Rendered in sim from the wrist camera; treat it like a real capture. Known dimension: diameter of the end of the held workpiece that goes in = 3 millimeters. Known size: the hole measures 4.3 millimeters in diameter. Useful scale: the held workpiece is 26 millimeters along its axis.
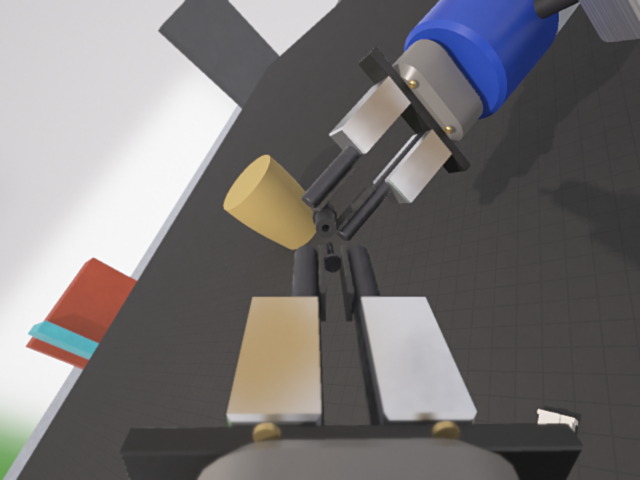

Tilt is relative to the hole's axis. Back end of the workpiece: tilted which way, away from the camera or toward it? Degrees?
Toward the camera, 6°
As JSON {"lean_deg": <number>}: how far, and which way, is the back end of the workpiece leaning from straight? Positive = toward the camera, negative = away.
{"lean_deg": 6}
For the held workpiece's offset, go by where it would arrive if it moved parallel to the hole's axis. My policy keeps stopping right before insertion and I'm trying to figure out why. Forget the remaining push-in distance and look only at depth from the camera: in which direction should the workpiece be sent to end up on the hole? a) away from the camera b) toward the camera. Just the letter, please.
a
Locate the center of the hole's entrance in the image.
(326, 228)
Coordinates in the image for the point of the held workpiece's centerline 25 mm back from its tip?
(332, 263)
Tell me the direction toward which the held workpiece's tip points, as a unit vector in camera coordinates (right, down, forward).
[-0.03, -0.28, 0.96]
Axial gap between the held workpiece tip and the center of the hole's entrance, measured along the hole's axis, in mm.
29.8 mm
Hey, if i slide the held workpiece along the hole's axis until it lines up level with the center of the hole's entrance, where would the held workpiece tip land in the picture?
(326, 222)
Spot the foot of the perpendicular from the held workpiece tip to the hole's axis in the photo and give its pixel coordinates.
(328, 251)
